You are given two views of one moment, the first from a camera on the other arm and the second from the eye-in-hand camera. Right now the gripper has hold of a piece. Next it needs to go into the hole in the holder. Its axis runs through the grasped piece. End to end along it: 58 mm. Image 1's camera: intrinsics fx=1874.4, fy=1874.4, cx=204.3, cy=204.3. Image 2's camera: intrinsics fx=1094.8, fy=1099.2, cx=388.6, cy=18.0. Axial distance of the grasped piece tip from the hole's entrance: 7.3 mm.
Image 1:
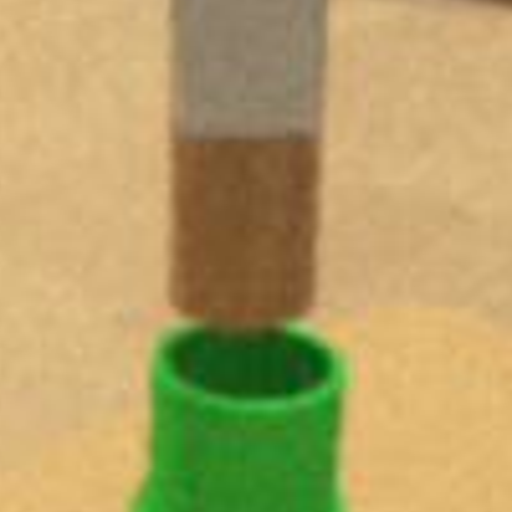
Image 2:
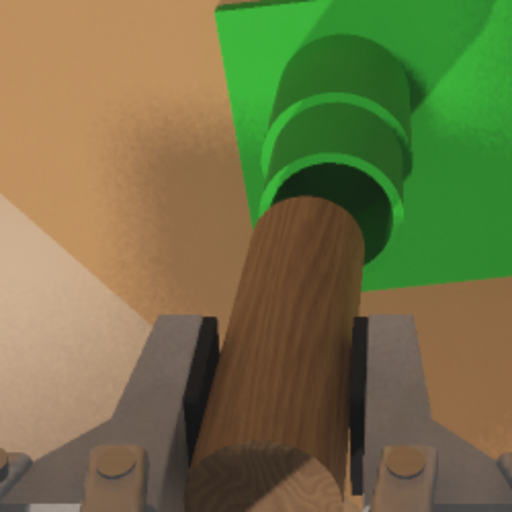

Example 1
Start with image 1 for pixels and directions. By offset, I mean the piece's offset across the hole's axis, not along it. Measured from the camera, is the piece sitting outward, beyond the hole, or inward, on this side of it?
Outward
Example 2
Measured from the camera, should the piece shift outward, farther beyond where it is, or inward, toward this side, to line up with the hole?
Inward
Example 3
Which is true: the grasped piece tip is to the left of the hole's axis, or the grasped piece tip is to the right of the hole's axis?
left
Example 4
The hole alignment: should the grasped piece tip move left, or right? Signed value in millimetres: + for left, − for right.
-2
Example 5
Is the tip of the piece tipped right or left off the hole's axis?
right
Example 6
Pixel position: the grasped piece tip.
[241, 297]
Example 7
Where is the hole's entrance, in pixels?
[249, 360]
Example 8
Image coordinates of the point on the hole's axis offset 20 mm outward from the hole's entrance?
[258, 221]
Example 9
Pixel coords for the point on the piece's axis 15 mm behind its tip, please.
[244, 191]
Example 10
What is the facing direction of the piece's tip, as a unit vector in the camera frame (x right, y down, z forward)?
[-0.02, 0.93, 0.37]
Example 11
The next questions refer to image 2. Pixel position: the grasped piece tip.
[307, 246]
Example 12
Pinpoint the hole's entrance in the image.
[331, 219]
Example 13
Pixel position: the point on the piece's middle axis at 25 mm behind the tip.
[292, 336]
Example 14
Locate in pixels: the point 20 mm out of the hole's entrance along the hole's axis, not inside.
[325, 280]
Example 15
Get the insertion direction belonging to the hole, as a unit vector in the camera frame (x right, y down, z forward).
[0.00, -0.32, 0.95]
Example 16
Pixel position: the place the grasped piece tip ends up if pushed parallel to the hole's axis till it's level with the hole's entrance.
[310, 225]
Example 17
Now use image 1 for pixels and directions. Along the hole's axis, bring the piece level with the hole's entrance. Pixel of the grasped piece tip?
[238, 347]
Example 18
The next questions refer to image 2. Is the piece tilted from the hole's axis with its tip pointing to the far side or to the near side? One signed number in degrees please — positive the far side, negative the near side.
-2
